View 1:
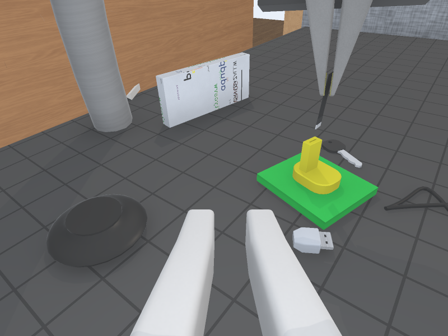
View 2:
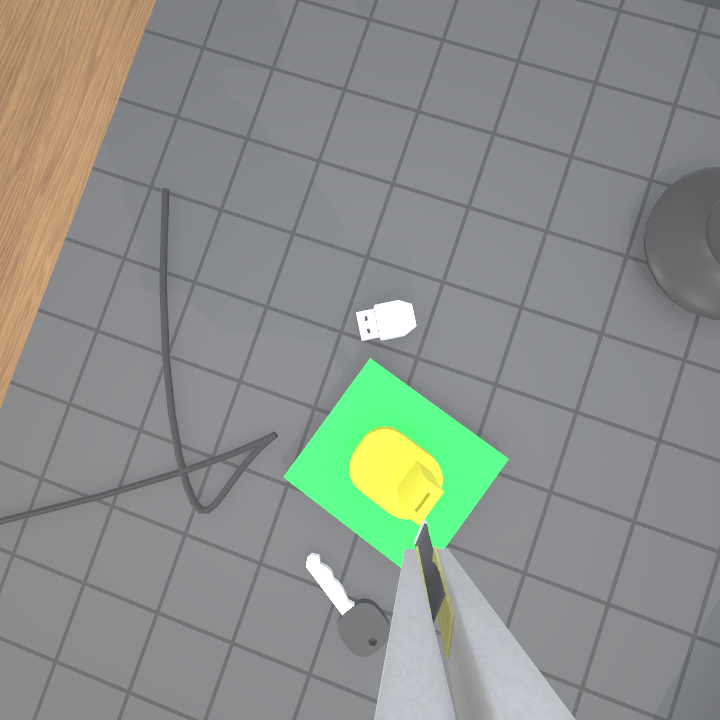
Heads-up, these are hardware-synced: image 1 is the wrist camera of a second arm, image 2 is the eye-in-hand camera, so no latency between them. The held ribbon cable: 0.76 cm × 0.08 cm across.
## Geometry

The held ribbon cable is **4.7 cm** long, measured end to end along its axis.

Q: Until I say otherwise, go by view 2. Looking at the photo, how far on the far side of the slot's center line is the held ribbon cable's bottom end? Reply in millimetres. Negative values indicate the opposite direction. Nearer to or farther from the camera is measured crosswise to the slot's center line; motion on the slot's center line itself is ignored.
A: +4.6
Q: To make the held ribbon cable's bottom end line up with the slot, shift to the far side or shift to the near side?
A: near side
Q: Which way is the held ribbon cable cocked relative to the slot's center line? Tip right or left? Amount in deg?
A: right, 1°
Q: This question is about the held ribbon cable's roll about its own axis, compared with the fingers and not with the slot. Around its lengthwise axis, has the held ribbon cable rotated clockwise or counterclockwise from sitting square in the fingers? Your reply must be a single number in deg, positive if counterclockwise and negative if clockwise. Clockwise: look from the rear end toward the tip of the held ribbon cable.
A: -25
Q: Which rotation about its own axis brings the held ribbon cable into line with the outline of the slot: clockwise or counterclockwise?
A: clockwise
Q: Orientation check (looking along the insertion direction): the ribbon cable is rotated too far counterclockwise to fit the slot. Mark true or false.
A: True
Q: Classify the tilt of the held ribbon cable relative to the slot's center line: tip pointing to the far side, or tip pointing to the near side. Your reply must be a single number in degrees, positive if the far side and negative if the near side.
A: +6
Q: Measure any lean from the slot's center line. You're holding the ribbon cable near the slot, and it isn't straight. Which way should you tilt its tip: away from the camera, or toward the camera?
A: toward
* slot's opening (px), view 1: (312, 140)
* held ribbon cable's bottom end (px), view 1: (317, 127)
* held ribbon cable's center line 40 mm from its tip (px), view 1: (328, 81)
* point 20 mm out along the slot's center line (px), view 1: (316, 118)
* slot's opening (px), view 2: (422, 502)
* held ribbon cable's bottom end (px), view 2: (420, 530)
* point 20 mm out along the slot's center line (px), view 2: (431, 526)
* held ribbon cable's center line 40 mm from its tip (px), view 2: (432, 594)
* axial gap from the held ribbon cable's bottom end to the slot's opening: 9.9 mm
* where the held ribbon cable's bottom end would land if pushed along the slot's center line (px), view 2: (416, 518)
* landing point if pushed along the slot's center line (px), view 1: (316, 137)
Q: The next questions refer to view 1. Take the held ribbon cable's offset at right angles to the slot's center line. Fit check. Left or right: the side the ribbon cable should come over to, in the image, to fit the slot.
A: Left
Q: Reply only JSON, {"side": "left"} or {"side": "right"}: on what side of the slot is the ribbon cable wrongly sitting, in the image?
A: {"side": "right"}
